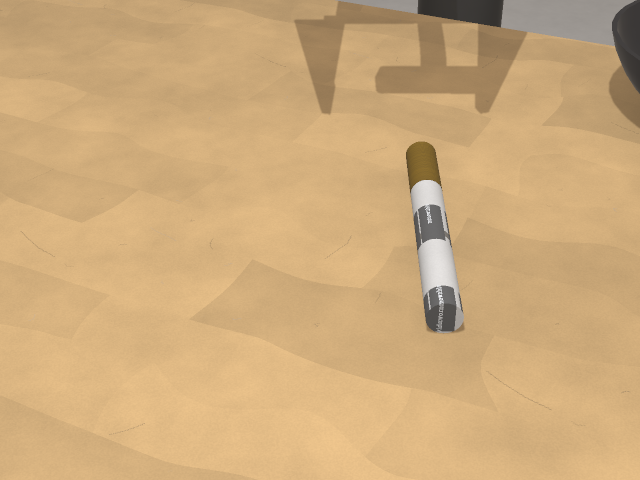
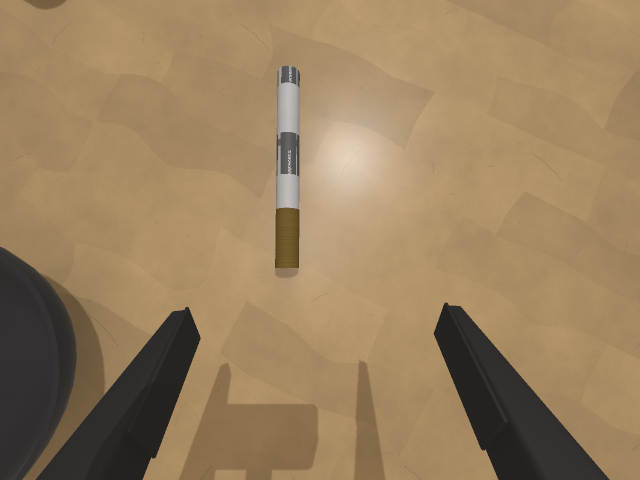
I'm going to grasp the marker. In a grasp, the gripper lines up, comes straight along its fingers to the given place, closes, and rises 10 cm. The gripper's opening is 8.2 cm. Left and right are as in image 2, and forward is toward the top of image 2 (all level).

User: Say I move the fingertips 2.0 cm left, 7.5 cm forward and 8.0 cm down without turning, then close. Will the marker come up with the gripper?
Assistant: No.

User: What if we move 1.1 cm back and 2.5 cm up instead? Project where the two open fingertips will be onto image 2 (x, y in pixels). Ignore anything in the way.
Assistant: [149, 390] and [483, 383]

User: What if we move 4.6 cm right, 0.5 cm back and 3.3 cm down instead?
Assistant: [327, 318] and [508, 315]

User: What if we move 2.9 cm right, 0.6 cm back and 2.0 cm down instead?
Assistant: [286, 327] and [488, 324]

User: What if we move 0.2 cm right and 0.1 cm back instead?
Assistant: [202, 326] and [445, 322]

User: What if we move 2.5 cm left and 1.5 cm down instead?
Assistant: [146, 315] and [358, 311]

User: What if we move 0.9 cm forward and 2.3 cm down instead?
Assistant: [219, 289] and [414, 286]
